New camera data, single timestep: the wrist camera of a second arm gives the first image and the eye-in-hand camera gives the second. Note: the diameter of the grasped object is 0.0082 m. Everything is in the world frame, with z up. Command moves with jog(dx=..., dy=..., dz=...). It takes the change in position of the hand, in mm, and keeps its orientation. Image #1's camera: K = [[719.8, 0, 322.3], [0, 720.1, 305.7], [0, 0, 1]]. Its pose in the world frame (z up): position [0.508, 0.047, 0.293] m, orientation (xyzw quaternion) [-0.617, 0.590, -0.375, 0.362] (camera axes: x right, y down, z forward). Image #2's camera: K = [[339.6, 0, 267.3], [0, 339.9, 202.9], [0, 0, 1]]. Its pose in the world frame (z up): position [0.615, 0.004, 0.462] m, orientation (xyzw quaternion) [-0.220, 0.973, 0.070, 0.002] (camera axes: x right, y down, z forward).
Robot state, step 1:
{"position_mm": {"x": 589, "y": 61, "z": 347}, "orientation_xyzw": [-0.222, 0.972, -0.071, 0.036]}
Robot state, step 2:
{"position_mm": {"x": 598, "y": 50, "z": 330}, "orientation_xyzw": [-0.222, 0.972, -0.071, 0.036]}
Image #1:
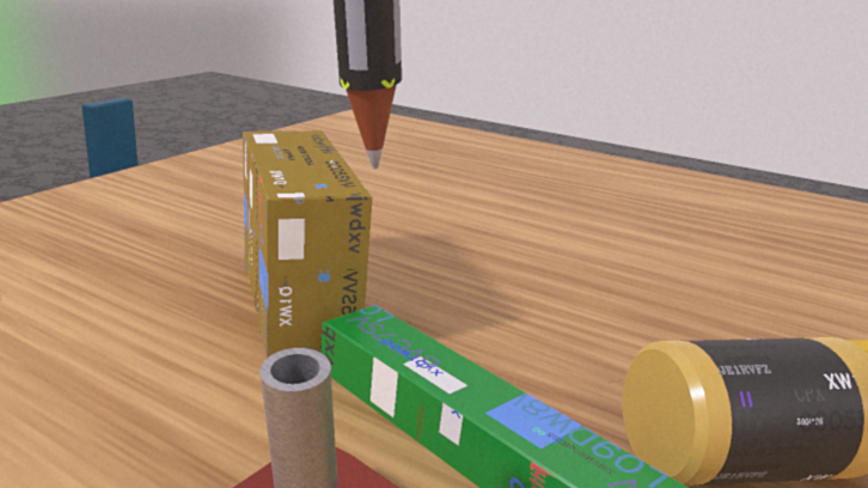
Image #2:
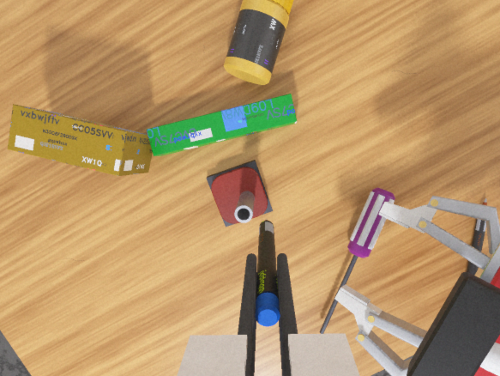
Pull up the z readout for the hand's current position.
330
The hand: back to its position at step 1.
jog(dx=-9, dy=11, dz=17)
